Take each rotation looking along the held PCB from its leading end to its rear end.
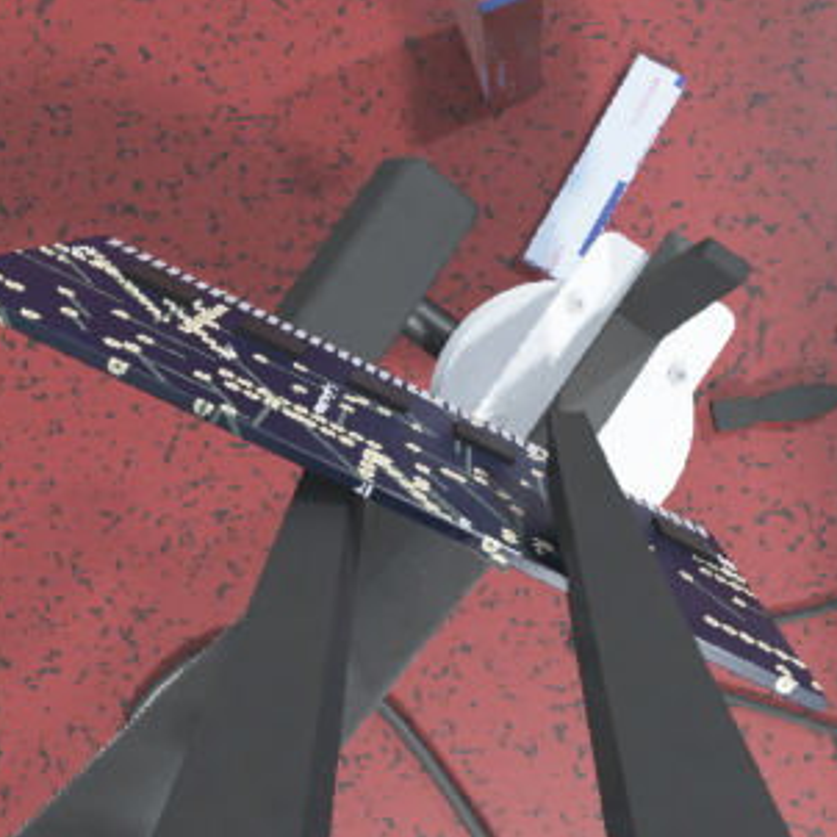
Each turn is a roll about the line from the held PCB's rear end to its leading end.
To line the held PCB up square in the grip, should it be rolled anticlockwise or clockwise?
clockwise
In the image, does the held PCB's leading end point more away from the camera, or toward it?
away
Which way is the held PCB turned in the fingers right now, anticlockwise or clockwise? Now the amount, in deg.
anticlockwise, 28.6°
